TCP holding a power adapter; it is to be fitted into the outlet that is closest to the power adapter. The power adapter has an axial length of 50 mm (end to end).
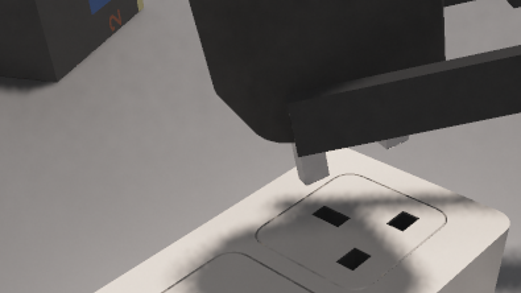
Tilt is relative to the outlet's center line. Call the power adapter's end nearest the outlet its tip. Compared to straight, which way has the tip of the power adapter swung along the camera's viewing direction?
Away from the camera
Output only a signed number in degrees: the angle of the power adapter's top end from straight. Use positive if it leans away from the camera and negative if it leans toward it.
-2
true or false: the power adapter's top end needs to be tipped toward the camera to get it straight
false
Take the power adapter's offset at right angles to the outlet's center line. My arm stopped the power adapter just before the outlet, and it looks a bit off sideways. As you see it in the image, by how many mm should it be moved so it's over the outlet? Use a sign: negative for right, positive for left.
-5 mm
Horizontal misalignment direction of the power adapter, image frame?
left
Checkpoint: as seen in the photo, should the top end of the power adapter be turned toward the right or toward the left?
right
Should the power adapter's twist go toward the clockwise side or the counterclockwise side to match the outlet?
counterclockwise
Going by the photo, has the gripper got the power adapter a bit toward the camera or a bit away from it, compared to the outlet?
A bit toward the camera, 2 mm.
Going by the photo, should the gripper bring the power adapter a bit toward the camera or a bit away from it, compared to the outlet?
A bit away from the camera, 2 mm.
